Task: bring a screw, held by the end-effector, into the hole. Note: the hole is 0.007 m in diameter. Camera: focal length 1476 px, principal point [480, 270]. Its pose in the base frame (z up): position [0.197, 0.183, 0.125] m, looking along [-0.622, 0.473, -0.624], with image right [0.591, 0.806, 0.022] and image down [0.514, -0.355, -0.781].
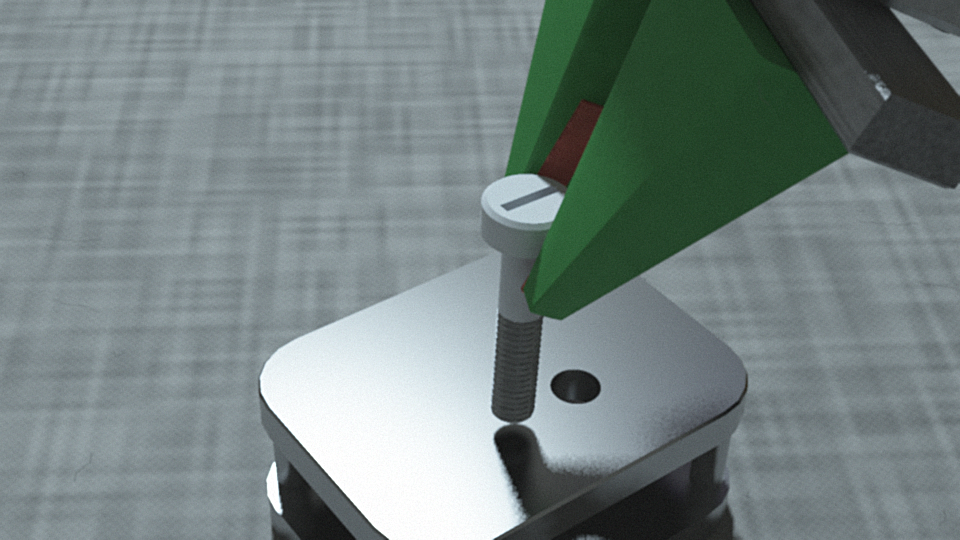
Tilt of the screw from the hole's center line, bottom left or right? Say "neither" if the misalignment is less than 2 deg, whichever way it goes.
neither

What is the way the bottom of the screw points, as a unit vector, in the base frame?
[0.00, -0.04, -1.00]

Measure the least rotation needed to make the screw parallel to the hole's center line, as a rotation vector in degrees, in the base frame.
[2, 0, 0]

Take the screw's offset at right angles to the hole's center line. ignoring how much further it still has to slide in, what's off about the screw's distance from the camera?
it's too close

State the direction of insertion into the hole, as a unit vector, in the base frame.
[0.00, 0.00, -1.00]

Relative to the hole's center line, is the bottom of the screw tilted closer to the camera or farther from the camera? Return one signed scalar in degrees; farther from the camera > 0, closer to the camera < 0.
-2

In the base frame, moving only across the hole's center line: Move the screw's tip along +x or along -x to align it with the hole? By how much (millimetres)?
-x, 1.2 mm
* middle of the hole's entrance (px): [575, 386]
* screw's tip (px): [512, 409]
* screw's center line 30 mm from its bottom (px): [527, 223]
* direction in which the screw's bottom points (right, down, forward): [-0.05, 0.80, 0.60]
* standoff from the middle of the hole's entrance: 3.2 mm
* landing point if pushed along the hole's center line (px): [511, 426]
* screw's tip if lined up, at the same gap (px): [577, 369]
